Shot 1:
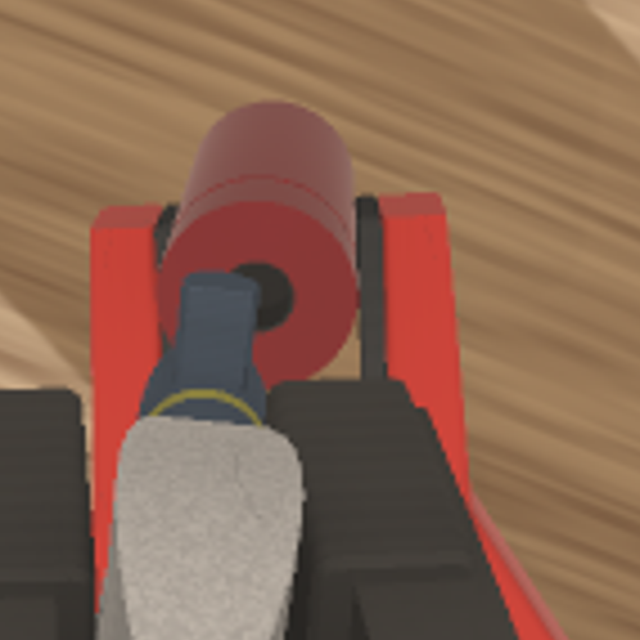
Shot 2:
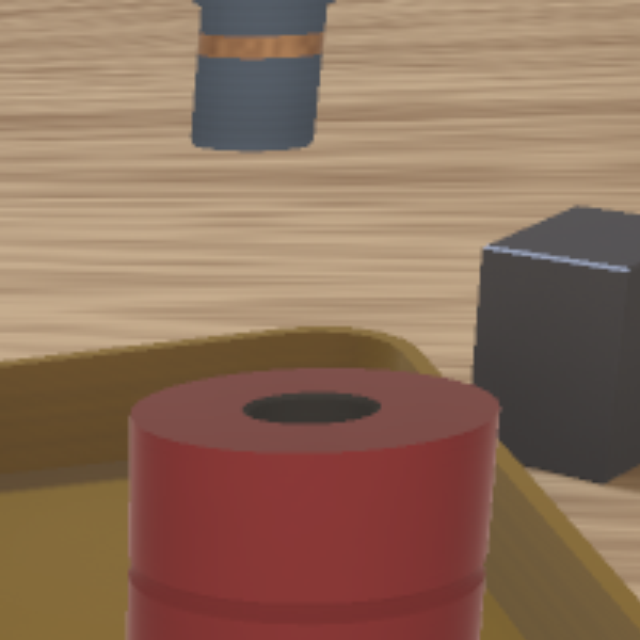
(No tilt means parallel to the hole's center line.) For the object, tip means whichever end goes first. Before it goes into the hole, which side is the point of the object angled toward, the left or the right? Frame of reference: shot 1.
It's angled toward the left.
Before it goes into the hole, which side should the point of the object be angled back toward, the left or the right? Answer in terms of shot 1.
It should be angled back toward the right.
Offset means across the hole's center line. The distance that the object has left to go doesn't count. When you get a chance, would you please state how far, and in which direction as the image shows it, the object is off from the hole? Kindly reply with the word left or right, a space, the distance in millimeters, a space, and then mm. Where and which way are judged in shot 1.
left 3 mm
